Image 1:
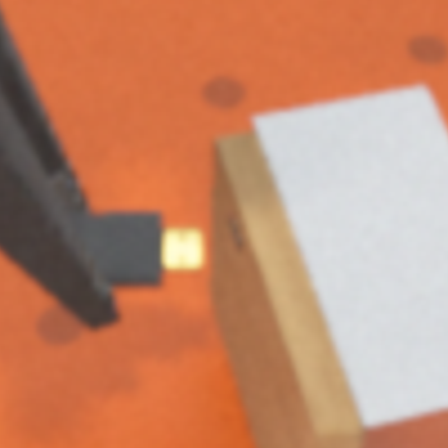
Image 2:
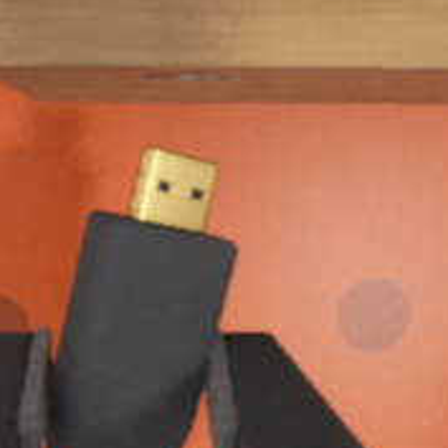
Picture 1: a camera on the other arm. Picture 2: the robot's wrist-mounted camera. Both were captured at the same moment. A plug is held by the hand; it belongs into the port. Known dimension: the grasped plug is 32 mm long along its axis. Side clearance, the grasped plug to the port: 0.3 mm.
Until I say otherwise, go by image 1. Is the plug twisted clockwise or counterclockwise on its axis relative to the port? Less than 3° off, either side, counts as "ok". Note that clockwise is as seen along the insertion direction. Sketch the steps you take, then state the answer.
Across its tip, its midline runs from (199, 229) to (200, 270)
Matched to the port, that would run from (199, 232) to (200, 267)
So it's rolled about 24° clockwise
Answer: clockwise

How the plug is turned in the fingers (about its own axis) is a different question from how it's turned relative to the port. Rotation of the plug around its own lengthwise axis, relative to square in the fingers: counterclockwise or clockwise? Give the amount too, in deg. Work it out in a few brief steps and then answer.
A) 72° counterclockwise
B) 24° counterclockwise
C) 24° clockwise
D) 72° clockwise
Across its tip, its midline runs from (199, 229) to (200, 270)
Square in the fingers, that would run from (199, 232) to (200, 267)
So it's rolled about 24° clockwise
Answer: C

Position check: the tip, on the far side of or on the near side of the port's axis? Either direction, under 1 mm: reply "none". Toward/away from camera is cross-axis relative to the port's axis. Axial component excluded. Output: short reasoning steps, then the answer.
Image 1: tip at (199, 249), port at (236, 232)
Image 2: tip at (183, 154), port at (187, 76)
Let g be the gap along the axis, d the offset away from image 1's camera, and s the offset downward in image 1
s ≈ 1.9 mm
In image 1 it looks 7.5 mm out along the axis: 0.98 g + 0.18 d = 7.5
In image 2 it looks -0.3 mm across the axis (right is positive): -0.62 d + 0.79 s = -0.3
Solving: g = 7.1 mm, d = 2.9 mm
Answer: far side

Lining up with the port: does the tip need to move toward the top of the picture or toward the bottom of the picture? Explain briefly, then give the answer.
Tip at (199, 249), port at (236, 232)
Gap along the axis ≈ 7.1 mm
Pushed straight in, it lands at (235, 242)
Its miss has a component of 9.7 px toward the bottom of the picture
Scale that way ≈ 5.16 px/mm
Offset = 9.7 / 5.16 = 1.9 mm
Answer: up

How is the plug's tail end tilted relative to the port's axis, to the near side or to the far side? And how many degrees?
far side, 8°

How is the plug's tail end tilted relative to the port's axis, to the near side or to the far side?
far side

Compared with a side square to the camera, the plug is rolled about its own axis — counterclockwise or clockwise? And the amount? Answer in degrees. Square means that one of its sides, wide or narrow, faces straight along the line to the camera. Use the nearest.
Hard to tell from this view: somewhere between 23° clockwise and 26° counterclockwise. A closer look or another angle would help.
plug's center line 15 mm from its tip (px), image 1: (122, 250)
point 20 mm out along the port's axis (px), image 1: (134, 253)
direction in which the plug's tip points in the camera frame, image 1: [1.00, -0.01, 0.04]
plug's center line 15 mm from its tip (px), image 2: (146, 305)
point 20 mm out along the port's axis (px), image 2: (185, 292)
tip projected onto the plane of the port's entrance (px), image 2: (183, 78)

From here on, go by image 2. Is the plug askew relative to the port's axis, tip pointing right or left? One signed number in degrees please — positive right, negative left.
13

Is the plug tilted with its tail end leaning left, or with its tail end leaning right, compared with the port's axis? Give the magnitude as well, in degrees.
left, 13°

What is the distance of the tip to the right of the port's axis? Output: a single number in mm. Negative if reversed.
-0.3
